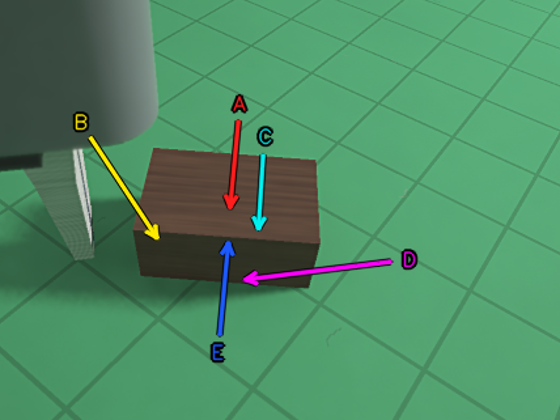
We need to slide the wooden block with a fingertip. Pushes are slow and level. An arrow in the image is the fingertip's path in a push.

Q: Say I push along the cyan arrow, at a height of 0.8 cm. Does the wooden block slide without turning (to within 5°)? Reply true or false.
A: false

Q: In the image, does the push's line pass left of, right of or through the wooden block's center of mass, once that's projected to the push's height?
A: Right of it

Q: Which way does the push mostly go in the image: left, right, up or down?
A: down

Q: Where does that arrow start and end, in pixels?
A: From (263, 155) to (258, 228)
